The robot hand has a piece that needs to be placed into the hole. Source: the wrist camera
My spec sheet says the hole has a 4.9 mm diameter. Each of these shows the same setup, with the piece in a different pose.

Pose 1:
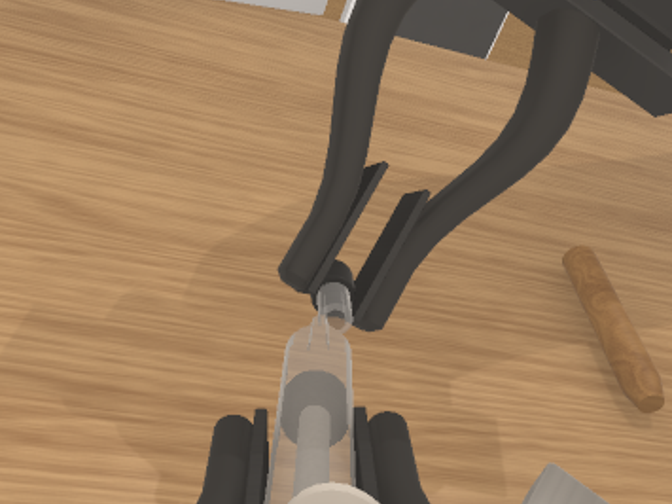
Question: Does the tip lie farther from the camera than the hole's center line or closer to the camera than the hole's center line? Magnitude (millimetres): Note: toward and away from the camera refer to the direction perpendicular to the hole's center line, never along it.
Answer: closer, 2.2 mm

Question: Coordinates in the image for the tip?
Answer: (319, 322)

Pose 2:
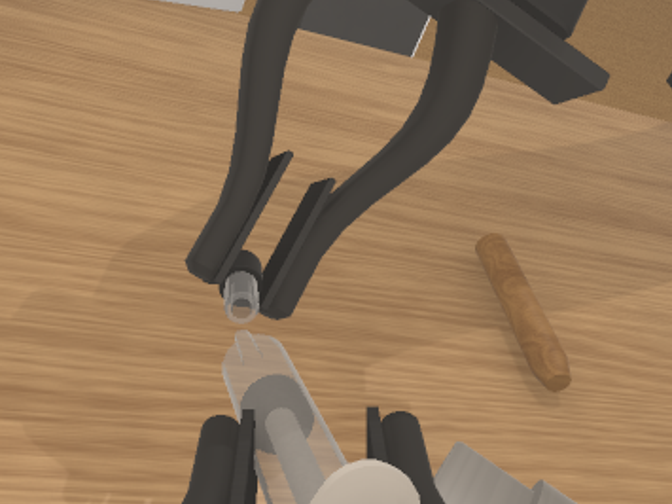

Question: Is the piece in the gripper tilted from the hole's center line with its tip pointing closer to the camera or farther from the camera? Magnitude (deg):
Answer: farther, 3°

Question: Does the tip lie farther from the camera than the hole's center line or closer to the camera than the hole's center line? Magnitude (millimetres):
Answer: farther, 2.8 mm

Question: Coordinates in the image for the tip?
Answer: (242, 336)

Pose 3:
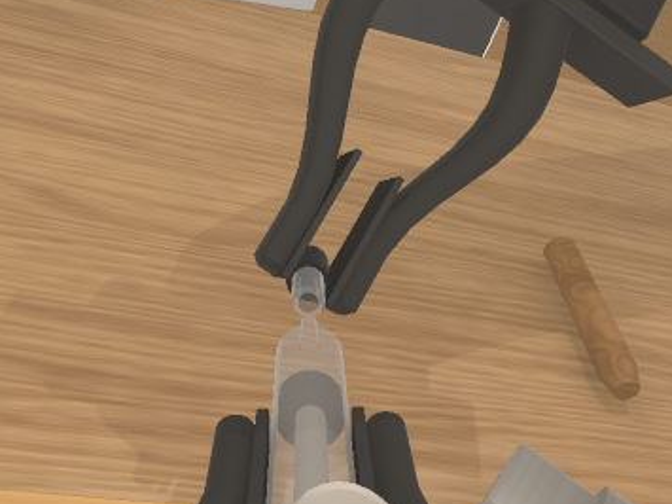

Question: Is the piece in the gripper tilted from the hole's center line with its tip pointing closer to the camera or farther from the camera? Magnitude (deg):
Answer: 0°

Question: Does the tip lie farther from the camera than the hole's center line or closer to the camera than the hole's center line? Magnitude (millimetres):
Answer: 0.0 mm

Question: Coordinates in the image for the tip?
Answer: (308, 322)

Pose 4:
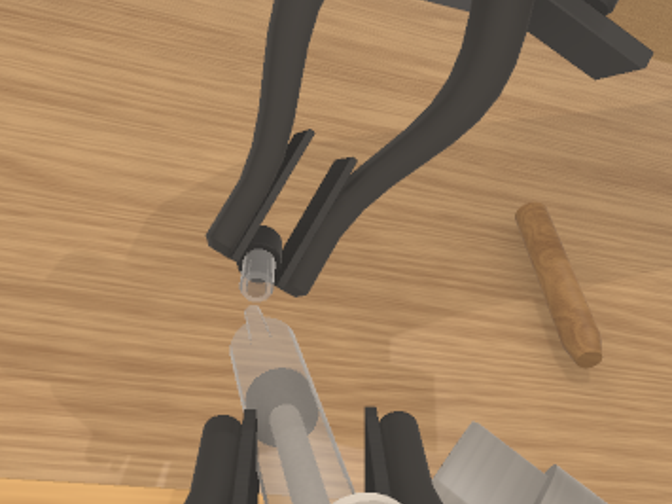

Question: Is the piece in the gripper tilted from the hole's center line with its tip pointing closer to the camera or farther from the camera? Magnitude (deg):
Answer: farther, 2°

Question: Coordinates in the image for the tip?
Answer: (252, 311)
